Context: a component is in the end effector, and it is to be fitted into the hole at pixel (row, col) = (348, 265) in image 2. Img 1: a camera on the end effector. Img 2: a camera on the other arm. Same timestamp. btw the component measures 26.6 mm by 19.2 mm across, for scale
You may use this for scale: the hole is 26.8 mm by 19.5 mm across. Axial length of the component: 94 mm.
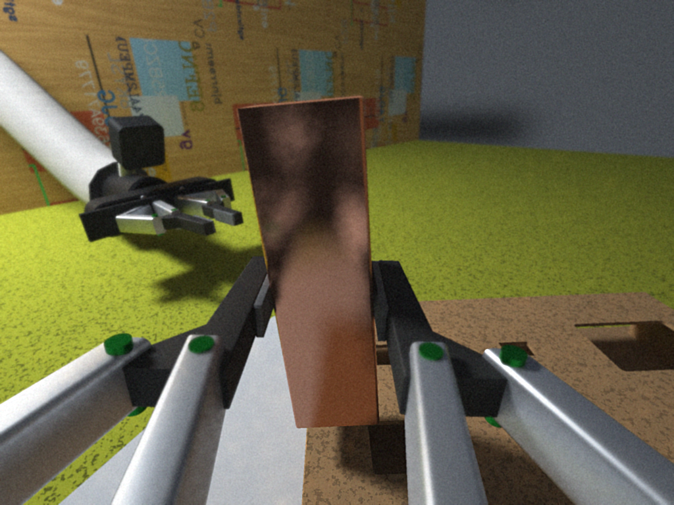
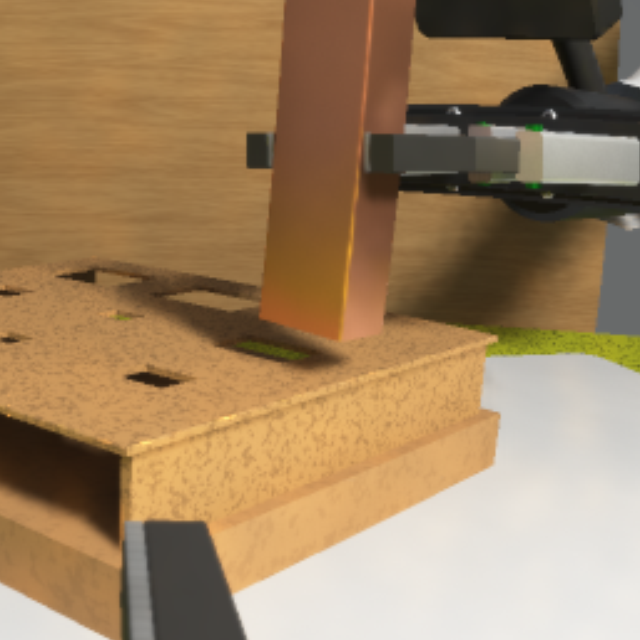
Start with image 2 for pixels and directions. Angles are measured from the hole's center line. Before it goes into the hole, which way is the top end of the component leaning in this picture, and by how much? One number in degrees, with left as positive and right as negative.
-3°

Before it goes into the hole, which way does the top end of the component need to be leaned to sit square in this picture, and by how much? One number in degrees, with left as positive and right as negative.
3°

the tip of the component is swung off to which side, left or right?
left

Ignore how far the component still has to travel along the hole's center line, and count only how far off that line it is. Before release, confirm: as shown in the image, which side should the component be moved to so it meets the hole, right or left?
Left

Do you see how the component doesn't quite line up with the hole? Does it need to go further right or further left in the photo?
It needs to go further left.

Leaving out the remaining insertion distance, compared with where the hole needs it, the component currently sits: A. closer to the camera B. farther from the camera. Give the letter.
A
